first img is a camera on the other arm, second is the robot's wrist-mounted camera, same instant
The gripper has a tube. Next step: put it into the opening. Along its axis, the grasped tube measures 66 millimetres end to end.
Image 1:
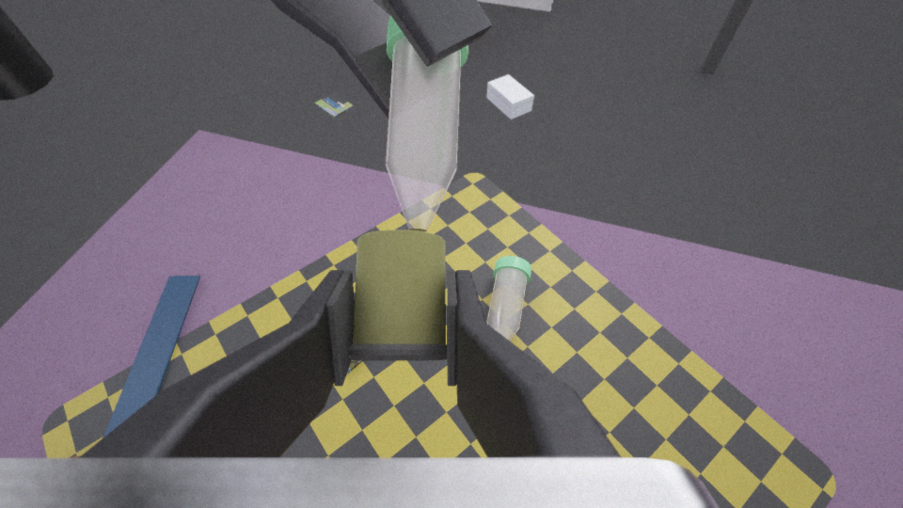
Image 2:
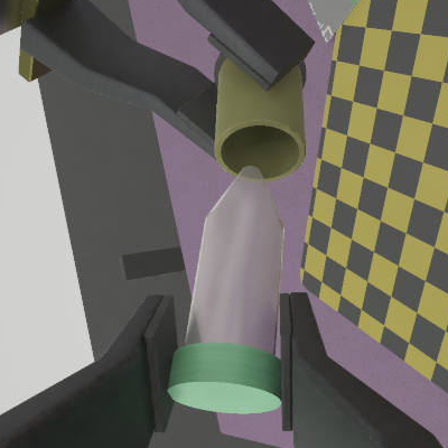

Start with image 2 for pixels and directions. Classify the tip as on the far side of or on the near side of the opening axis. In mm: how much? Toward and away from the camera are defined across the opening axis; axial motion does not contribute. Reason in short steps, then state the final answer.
Image 2: tip at (251, 171), opening at (260, 153)
Image 1: tip at (418, 230), opening at (401, 240)
Let g be the gap along the axis, d the offset away from image 2's camera, and s the offset to the right in image 2
s ≈ -2.6 mm
In image 2 it looks 5.1 mm out along the axis: 0.75 g + 0.67 d + 0.01 s = 5.1
In image 1 it looks 4.8 mm across the axis (right is positive): 0.95 d - 0.31 s = 4.8
Solving: g = 3.1 mm, d = 4.2 mm
Final answer: 4.2 mm to the far side
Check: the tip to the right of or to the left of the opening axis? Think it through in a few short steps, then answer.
Tip at (251, 171), opening at (260, 153)
Gap along the axis ≈ 3.1 mm
Pushed straight in, it lands at (251, 163)
Its miss has a component of 9.0 px left
Scale that way ≈ 3.48 px/mm
Offset = 9.0 / 3.48 = 2.6 mm
Final answer: left
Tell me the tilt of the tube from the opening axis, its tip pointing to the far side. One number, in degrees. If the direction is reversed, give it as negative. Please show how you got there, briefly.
Tip at (251, 171)
50 mm back along its center line: (231, 334)
If it were straight, that would be at (249, 334)
The difference has a component of 0.7 px to the far side
At about 1.59 px/mm, that's 0.7 / 1.59 = 0.4 mm
Its tail end leans asin(0.4 / 50) = 0° that way
Final answer: 0
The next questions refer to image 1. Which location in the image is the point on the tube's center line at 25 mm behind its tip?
(422, 150)
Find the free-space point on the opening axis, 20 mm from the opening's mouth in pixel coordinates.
(403, 177)
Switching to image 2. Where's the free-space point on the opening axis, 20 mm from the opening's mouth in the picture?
(260, 211)
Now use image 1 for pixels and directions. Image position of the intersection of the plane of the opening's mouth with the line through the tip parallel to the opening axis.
(418, 240)
